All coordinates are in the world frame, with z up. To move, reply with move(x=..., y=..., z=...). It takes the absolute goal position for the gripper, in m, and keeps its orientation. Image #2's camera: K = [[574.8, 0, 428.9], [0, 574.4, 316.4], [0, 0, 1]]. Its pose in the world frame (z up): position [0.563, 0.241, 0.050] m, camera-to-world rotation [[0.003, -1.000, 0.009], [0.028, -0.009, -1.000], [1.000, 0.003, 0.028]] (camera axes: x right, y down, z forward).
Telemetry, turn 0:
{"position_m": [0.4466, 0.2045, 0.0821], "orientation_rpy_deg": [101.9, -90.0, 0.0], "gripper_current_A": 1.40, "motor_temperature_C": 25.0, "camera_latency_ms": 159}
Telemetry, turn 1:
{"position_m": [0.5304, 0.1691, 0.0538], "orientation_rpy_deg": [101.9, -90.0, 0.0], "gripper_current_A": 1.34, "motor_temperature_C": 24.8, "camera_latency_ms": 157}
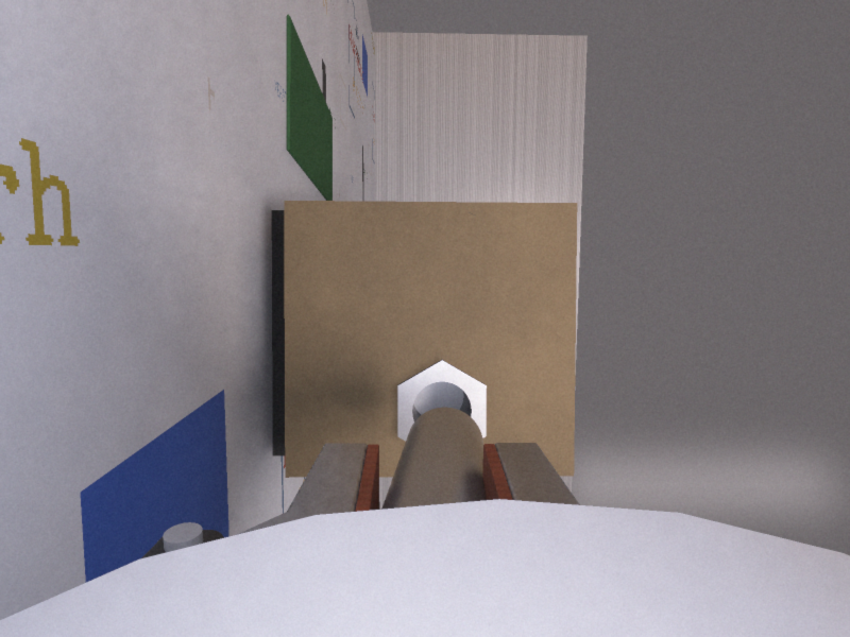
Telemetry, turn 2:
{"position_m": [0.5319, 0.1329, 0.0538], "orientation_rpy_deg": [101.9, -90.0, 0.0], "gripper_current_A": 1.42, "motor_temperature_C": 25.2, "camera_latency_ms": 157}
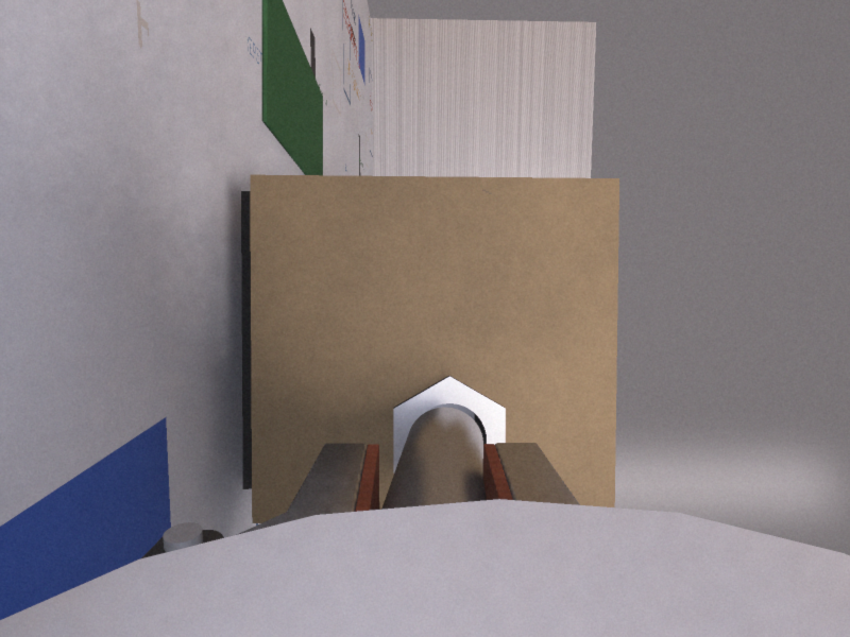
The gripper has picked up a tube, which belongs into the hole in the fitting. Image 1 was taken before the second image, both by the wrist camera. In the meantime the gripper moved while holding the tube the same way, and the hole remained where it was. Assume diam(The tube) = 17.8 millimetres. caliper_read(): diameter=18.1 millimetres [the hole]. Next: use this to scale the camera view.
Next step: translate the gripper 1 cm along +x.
move(x=0.5419, y=0.1329, z=0.0538)
